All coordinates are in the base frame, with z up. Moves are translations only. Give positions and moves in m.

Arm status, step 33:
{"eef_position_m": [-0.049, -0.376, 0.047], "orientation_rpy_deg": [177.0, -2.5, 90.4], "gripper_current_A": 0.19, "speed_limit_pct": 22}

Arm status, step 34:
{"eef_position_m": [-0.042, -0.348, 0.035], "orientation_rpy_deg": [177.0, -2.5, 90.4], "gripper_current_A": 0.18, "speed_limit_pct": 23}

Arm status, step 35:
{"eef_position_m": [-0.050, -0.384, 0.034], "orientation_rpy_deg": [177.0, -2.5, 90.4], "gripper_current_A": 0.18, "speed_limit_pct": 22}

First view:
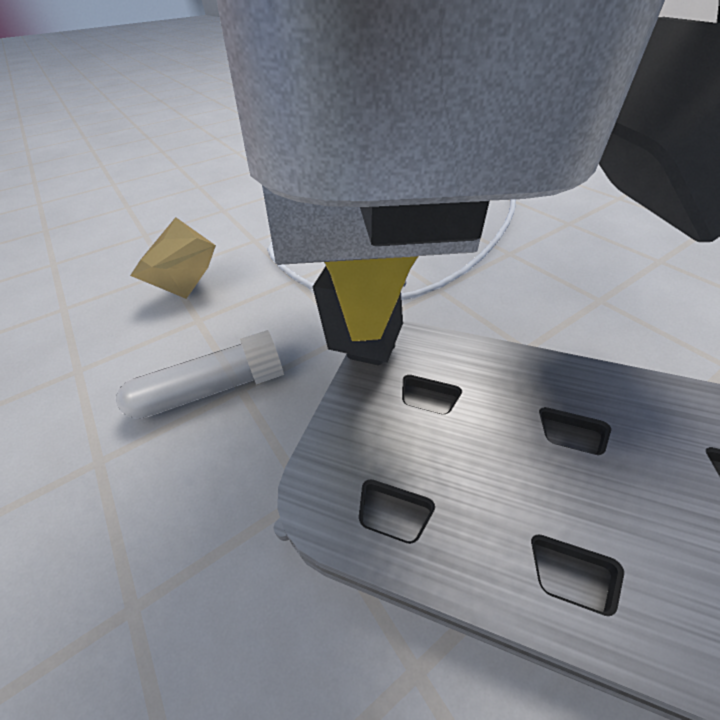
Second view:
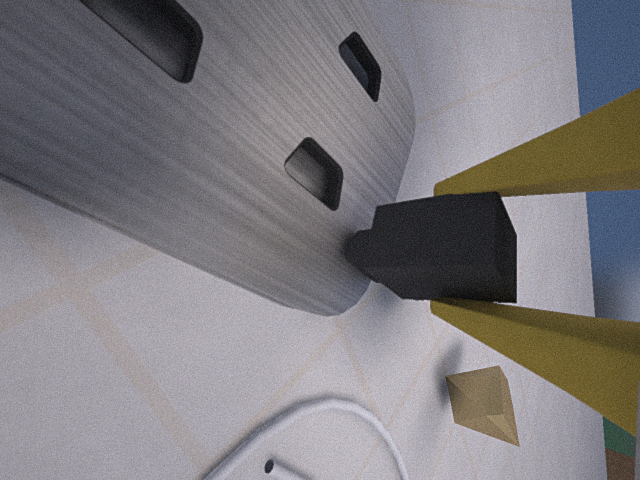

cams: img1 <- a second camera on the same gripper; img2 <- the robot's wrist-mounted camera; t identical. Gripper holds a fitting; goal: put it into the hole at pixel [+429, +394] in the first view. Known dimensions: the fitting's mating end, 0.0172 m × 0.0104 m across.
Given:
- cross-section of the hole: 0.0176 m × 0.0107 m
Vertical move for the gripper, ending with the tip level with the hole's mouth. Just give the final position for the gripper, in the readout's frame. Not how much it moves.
[-0.050, -0.384, 0.033]
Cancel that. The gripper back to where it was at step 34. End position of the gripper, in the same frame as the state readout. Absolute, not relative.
[-0.042, -0.348, 0.035]
